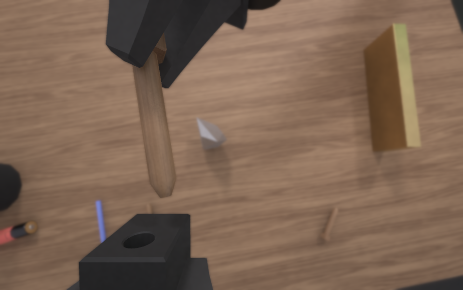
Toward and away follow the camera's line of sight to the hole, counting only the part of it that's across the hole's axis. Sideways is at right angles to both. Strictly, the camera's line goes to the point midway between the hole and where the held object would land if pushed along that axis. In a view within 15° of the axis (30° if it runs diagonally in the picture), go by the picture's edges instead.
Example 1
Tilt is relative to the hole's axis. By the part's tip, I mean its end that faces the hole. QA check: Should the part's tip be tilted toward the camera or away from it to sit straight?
The tip should be tilted 11° away from the camera.
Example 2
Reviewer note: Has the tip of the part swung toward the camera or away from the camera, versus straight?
The tip has swung 11° toward the camera.
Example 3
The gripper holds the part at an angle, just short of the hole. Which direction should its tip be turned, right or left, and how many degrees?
Left, 7 degrees
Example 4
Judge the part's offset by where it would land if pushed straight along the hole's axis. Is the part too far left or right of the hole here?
right
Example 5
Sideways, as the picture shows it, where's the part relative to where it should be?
Too far right
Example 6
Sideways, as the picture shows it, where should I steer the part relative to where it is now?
Further left
